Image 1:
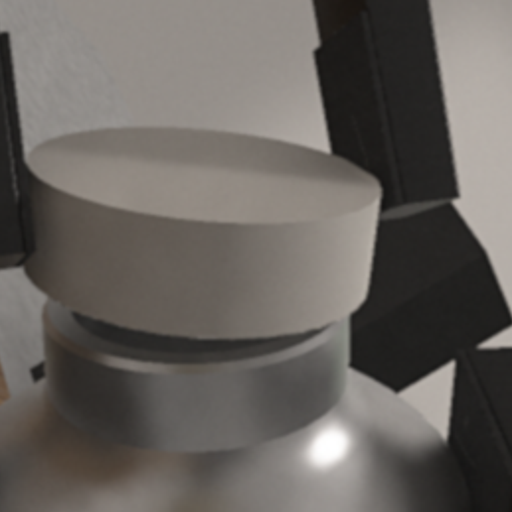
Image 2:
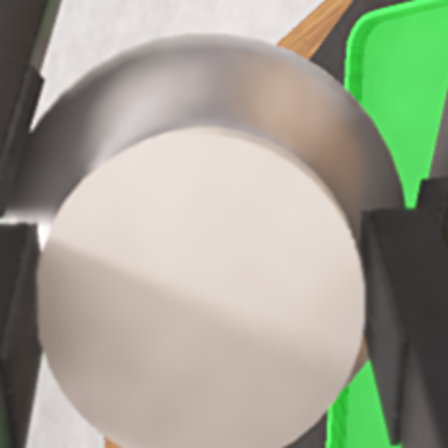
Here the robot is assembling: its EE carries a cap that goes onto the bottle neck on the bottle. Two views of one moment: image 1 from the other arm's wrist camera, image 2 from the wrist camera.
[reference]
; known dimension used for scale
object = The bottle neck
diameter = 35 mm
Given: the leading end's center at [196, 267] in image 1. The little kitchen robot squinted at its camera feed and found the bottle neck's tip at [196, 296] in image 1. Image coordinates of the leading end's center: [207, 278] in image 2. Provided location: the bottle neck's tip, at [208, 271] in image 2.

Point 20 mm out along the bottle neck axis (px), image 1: [192, 127]
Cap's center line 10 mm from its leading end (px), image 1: [204, 183]
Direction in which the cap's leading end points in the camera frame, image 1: [-0.10, 0.97, 0.23]
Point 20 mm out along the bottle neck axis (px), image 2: [210, 309]
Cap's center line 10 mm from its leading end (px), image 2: [199, 296]
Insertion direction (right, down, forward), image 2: [-0.03, 0.04, 1.00]
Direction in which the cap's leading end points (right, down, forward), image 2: [0.07, 0.04, 1.00]
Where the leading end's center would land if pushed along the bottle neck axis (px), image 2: [207, 272]
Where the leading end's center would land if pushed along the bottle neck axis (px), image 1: [196, 295]
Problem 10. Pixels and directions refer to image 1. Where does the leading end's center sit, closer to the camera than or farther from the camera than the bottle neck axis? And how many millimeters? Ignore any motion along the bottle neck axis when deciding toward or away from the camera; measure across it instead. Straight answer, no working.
Farther, 0.2 mm
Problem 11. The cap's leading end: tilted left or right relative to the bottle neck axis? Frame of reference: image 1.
Left
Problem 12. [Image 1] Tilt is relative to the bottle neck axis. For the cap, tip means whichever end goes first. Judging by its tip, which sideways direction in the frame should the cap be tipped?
Right
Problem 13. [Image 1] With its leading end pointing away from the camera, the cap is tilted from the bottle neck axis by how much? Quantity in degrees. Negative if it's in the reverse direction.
-1.1
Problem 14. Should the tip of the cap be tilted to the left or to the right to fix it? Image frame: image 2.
The tip should be tilted to the left.
